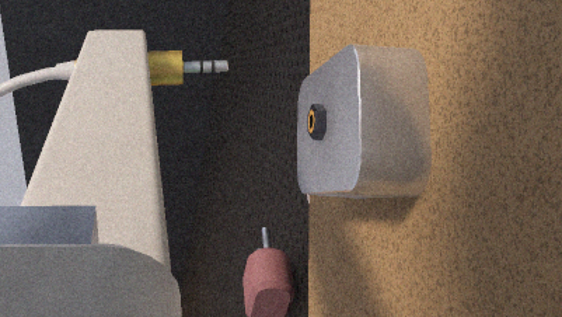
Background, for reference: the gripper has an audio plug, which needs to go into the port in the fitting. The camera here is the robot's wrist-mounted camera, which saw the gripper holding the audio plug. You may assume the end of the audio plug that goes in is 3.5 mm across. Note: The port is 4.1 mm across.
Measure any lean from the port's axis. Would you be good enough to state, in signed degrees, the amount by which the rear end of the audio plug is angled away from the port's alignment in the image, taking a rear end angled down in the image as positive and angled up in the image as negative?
+6°
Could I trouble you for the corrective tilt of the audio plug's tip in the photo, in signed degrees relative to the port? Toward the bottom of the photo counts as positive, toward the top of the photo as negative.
+6°
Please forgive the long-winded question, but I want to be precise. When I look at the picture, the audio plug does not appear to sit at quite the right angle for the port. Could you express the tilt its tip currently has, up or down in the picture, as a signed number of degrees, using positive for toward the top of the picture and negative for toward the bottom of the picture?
+6°
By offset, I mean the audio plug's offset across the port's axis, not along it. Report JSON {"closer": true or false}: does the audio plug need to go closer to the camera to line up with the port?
{"closer": true}
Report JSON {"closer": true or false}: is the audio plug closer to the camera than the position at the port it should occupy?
{"closer": false}
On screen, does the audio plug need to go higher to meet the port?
No
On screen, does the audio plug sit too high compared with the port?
Yes
